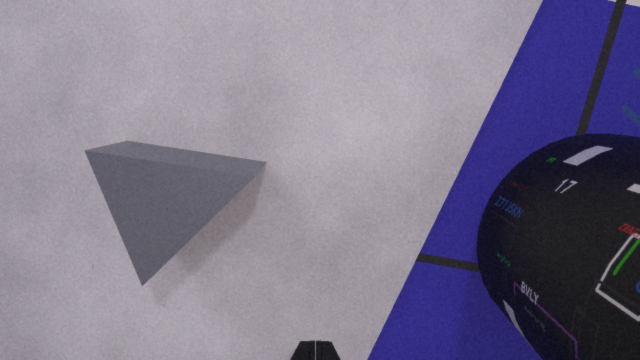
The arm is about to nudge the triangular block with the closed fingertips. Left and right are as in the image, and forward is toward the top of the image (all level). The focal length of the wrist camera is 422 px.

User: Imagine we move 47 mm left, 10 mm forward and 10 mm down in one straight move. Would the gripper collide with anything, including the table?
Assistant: No

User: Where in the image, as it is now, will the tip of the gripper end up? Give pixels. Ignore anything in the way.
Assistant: [172, 301]

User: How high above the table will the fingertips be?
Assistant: 10 mm
